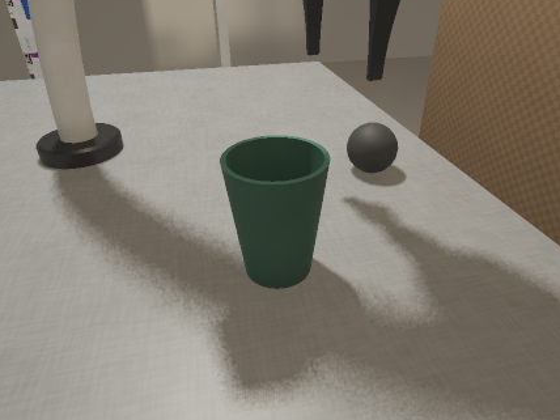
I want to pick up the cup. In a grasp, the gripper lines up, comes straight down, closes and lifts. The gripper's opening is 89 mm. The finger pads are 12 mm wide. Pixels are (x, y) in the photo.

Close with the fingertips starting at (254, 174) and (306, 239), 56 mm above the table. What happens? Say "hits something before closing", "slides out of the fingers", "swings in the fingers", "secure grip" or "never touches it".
secure grip
